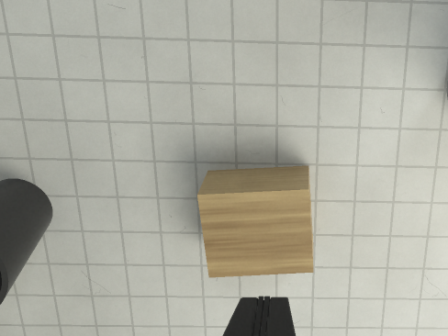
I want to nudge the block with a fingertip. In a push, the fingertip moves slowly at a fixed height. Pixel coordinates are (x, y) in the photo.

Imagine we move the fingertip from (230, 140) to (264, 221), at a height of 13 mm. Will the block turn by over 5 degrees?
No
